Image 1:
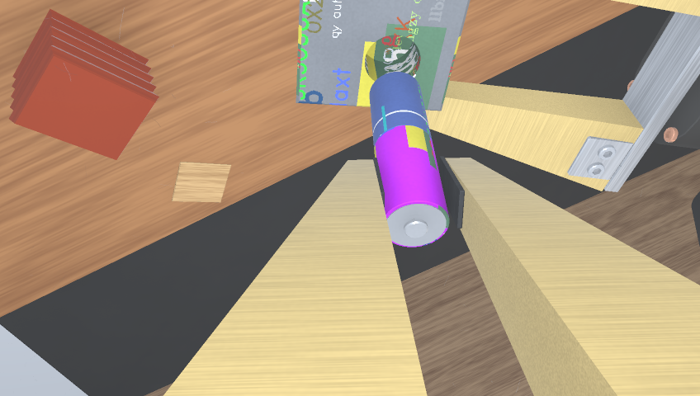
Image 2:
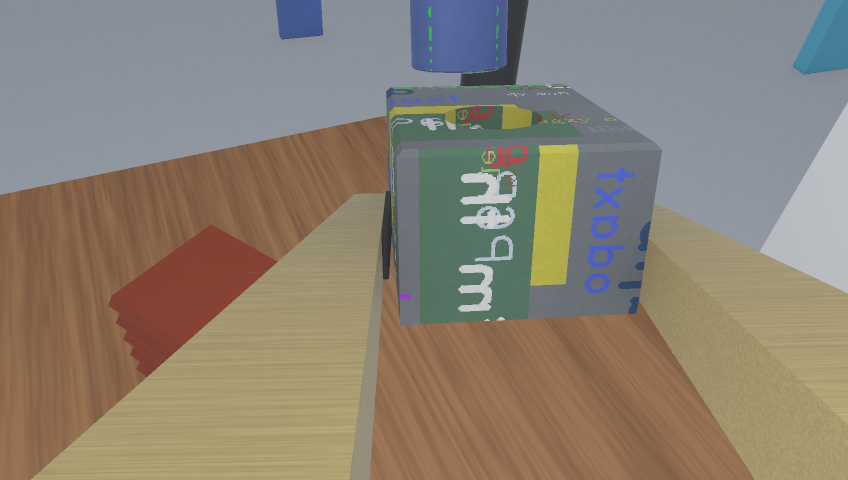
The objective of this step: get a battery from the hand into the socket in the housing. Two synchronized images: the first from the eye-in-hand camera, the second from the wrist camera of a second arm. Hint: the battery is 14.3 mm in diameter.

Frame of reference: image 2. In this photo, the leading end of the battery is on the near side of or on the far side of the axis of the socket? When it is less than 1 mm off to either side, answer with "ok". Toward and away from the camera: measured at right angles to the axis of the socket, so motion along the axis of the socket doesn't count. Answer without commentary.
near side
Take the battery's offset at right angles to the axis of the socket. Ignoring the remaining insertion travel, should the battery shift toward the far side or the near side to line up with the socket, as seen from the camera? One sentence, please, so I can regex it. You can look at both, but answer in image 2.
It should shift toward the far side.
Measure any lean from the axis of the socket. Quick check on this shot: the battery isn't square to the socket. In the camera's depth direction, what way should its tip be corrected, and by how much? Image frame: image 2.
Away from the camera, 1.5°
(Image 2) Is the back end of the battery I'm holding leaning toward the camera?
No.
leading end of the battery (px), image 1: (395, 93)
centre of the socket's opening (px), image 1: (392, 61)
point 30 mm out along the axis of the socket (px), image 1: (406, 123)
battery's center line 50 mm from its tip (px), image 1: (415, 226)
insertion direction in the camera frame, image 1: [-0.05, -0.69, 0.73]
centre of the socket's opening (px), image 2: (492, 116)
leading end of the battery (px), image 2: (458, 67)
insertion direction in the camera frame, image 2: [0.00, 0.91, 0.41]
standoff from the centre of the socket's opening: 7.8 mm
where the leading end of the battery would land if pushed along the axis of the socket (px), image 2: (457, 118)
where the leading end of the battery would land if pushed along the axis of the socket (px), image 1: (391, 79)
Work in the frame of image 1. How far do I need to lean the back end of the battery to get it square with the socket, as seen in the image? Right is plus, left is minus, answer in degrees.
1.9°
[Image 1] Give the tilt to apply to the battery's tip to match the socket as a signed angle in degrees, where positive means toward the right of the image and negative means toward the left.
-1.9°
